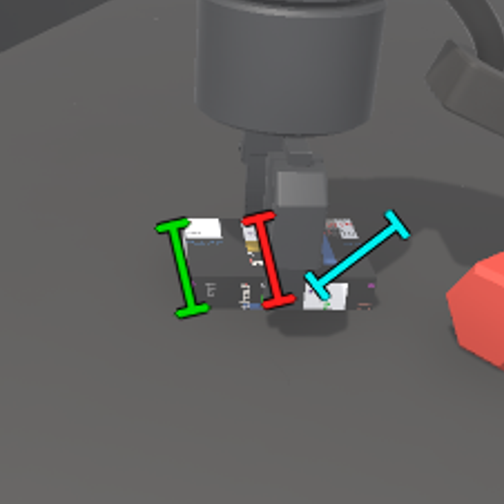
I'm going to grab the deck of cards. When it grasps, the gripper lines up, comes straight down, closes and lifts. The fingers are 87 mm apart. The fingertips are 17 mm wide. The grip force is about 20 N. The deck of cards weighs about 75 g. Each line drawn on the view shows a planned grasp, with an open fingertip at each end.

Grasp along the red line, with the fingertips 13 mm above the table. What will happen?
It's held firmly, and lifts cleanly.
